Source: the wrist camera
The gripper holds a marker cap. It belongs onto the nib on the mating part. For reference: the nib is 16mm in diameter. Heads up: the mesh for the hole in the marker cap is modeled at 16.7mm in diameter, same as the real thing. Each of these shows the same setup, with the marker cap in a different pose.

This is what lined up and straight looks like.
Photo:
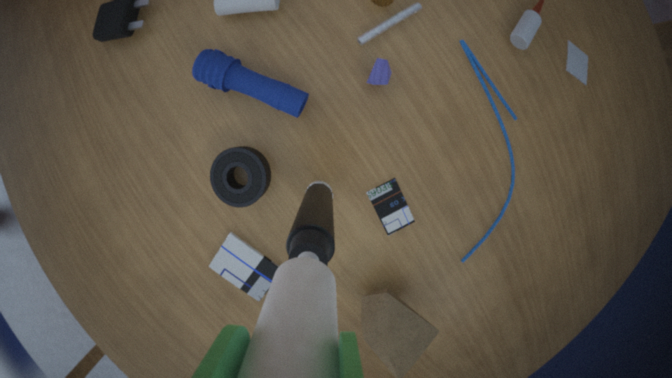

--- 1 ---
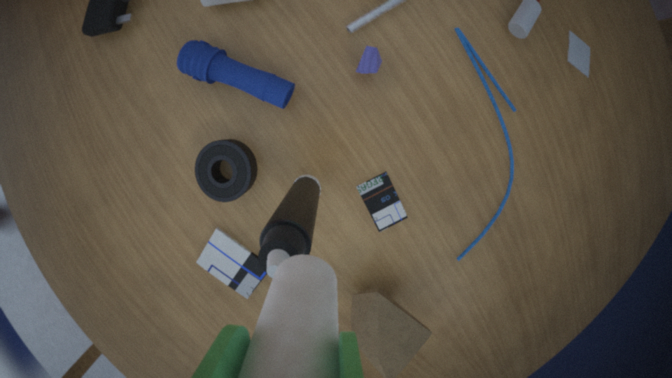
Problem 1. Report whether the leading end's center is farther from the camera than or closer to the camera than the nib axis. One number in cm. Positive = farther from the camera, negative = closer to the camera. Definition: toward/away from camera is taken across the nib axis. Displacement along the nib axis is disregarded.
0.02
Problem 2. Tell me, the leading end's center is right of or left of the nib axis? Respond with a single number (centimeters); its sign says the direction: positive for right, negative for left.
0.99
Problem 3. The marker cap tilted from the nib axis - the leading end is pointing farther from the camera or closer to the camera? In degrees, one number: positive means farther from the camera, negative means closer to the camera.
-1
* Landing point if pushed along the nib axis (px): [305, 281]
